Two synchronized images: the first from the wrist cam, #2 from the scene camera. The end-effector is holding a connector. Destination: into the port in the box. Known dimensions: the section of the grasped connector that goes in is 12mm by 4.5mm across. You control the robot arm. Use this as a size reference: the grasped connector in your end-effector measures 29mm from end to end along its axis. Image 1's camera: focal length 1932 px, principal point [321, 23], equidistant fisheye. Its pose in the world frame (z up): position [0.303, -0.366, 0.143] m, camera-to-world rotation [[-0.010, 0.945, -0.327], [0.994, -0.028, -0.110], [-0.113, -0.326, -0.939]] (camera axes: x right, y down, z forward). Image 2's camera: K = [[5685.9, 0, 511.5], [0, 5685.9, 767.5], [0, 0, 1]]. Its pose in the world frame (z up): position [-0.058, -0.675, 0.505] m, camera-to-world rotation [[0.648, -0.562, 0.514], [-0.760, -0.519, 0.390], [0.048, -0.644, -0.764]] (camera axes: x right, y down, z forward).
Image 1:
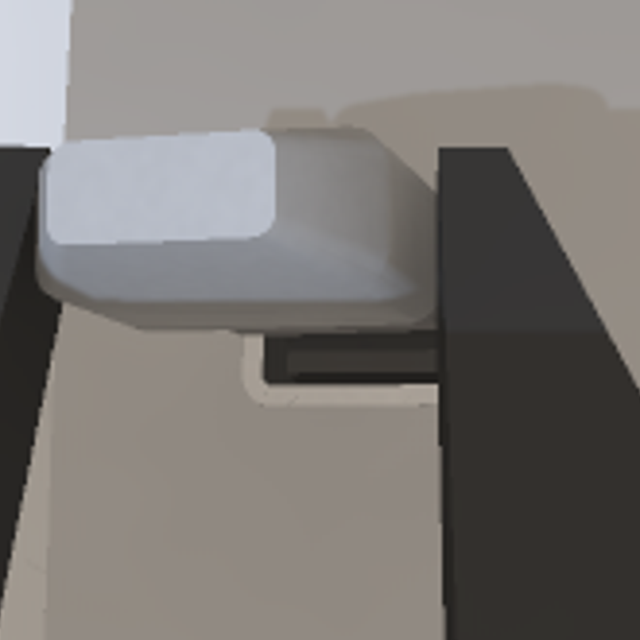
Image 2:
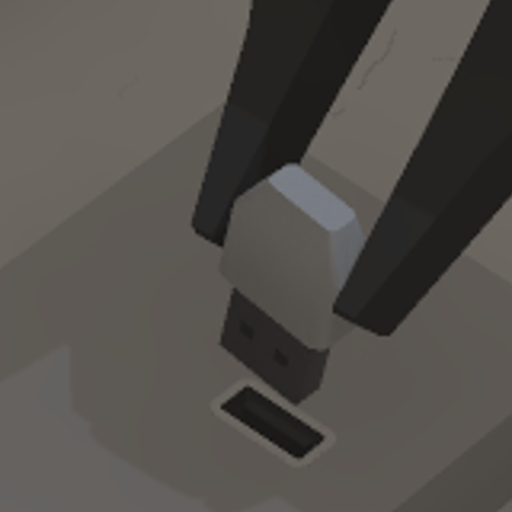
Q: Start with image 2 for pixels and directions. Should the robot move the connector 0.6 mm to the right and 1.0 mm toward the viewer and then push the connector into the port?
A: No. That move goes the wrong way. Tilt the connector's back end 8° to the left and 4° away from the viewer, pivoting on its bottom. Shift the connector 0.6 mm to the right and 1.0 mm away from the viewer. Then guide it straight in.

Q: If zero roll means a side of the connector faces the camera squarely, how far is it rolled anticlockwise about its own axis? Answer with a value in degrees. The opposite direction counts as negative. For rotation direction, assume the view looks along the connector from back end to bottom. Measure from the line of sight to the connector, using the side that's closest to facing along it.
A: -31

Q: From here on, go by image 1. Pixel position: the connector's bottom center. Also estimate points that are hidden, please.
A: [343, 293]

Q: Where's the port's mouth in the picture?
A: [365, 345]

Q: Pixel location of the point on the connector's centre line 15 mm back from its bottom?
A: [262, 247]

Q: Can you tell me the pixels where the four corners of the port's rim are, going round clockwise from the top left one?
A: [263, 305], [468, 303], [469, 384], [262, 386]

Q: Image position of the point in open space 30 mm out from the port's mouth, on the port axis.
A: [304, 235]

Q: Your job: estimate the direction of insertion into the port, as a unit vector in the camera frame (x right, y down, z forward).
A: [0.11, 0.33, 0.94]

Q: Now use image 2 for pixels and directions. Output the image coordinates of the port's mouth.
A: [273, 422]

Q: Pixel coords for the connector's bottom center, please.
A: [269, 366]

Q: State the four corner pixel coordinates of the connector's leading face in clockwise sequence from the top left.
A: [217, 344], [244, 325], [320, 388], [294, 408]

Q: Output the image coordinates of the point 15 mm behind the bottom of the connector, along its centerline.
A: [290, 281]

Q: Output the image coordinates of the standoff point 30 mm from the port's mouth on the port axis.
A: [277, 236]

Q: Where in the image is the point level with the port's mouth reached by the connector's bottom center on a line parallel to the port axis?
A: [267, 429]

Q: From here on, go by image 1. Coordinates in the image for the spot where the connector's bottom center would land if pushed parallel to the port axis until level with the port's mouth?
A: [361, 326]
